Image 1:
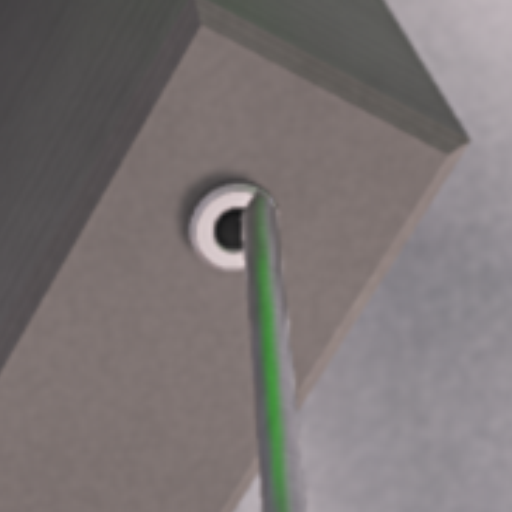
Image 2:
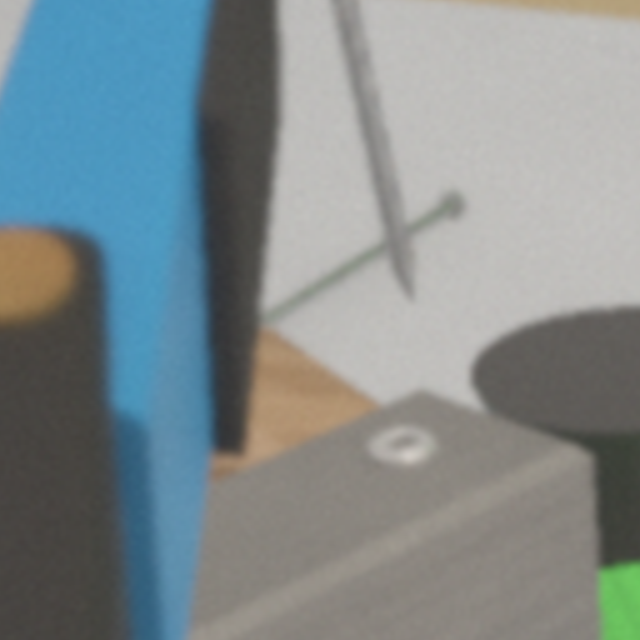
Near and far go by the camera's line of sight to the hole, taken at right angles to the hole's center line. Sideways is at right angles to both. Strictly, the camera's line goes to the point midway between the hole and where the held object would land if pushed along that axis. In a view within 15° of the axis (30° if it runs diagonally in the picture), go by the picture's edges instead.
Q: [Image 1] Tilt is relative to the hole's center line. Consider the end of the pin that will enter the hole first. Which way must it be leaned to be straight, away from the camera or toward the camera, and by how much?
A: Away from the camera, 4°
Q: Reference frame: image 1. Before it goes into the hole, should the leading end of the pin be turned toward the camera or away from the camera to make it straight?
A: away
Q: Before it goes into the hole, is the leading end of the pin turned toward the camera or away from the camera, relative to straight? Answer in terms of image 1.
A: toward
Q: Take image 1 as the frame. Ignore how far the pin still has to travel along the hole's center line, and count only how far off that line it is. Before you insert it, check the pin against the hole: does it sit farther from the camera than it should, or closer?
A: Closer
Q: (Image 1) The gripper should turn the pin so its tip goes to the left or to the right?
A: So the tip goes to the left.
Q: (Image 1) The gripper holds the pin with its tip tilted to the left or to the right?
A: The tip is tilted to the right.
